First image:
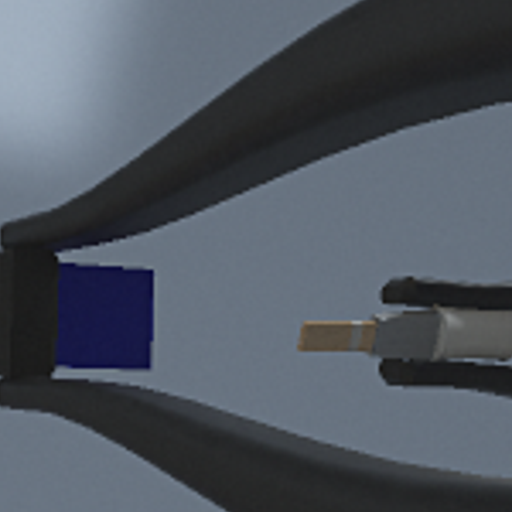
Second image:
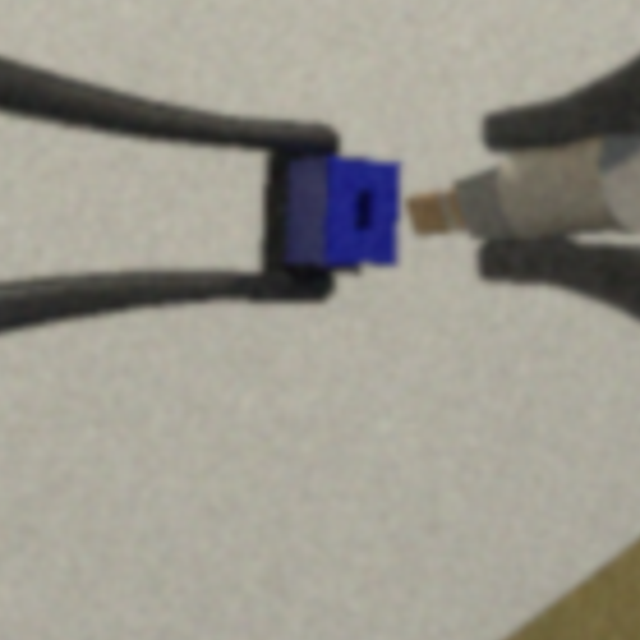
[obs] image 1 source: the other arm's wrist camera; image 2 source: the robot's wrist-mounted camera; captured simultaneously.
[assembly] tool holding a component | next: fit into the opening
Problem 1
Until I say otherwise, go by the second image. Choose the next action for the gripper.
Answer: Swing the component's rear end 3° down in the image, pivoting on its leading end. Roll it 21° clockwise, as seen from its rear end. Shift the component 1 mm up in the image and 5 mm away from the camera. Then slide it straight in.
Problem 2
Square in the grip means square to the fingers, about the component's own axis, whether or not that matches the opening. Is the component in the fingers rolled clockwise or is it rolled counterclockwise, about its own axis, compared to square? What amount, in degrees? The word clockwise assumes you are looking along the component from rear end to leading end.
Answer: Hard to tell from this view: somewhere between 1° clockwise and 31° counterclockwise. A closer look or another angle would help.
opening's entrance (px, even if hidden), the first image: (137, 321)
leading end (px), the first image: (302, 336)
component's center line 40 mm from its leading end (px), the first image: (480, 334)
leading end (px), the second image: (414, 216)
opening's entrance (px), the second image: (364, 212)
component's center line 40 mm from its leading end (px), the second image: (593, 187)
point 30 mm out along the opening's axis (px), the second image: (463, 208)
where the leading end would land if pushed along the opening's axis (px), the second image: (331, 219)
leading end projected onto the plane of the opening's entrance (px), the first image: (152, 328)
